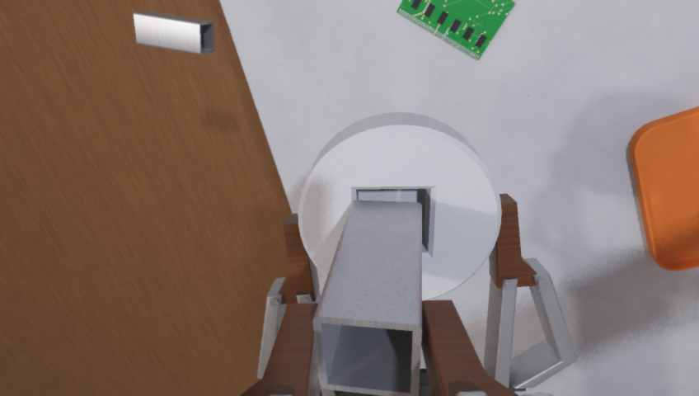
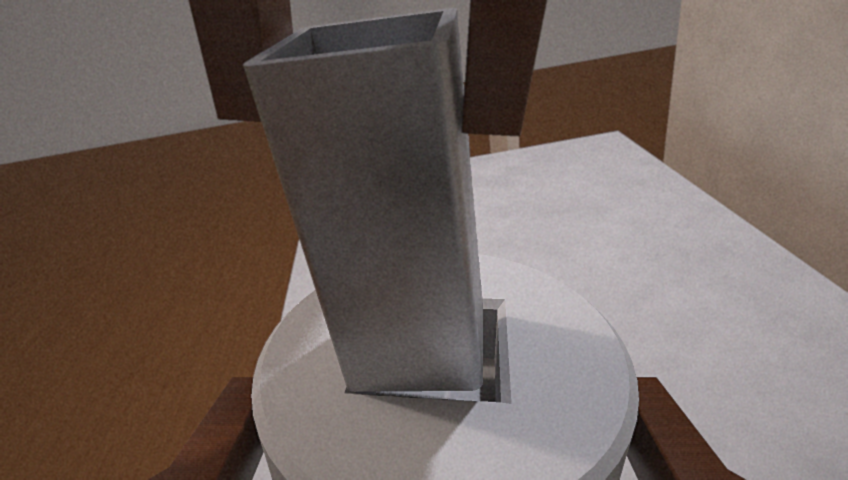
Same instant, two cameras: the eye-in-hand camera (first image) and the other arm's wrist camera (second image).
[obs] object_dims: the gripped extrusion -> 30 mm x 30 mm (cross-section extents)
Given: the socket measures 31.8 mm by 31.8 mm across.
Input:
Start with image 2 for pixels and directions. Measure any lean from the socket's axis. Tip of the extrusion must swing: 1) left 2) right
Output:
1
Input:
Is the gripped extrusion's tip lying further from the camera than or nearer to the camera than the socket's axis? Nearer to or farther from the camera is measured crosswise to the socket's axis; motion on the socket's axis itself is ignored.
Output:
Nearer
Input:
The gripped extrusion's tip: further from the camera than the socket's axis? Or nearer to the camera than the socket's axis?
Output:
Nearer
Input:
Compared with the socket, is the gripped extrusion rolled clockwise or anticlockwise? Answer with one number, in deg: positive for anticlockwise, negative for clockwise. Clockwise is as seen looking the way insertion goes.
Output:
0
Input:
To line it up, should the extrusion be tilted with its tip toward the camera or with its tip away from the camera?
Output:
Tilt it 2° with its tip toward the camera.
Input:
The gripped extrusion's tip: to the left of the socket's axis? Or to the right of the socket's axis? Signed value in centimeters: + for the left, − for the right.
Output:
0.34
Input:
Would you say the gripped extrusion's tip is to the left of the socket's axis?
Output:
Yes
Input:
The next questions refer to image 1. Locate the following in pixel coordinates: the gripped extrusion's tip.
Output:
(386, 231)
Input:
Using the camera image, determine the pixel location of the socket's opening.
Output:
(393, 224)
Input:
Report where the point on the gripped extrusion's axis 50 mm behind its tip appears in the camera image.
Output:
(374, 312)
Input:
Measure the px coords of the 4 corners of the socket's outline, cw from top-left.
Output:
(355, 191), (431, 190), (428, 254), (358, 254)
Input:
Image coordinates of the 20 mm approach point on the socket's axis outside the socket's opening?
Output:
(395, 248)
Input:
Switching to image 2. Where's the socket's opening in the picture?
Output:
(433, 341)
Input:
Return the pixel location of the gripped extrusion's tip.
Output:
(419, 340)
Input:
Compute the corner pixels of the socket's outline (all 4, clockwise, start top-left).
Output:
(381, 298), (497, 303), (501, 396), (355, 387)
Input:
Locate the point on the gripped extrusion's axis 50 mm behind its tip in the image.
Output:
(382, 143)
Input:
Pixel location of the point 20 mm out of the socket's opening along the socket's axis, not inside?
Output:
(432, 273)
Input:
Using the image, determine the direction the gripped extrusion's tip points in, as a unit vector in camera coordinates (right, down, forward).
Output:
[0.13, 0.83, 0.54]
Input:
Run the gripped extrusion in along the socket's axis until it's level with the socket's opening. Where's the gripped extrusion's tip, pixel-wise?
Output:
(419, 347)
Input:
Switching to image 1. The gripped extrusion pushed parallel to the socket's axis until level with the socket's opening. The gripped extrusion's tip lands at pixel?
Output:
(386, 229)
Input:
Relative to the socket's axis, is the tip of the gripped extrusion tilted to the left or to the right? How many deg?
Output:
Right, 6°
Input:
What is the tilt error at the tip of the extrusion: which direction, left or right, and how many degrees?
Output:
Right, 6°
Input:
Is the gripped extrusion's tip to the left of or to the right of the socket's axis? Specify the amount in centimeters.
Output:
Left, 0.33 cm
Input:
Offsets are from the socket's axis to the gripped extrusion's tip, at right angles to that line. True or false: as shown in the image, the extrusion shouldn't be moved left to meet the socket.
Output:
True
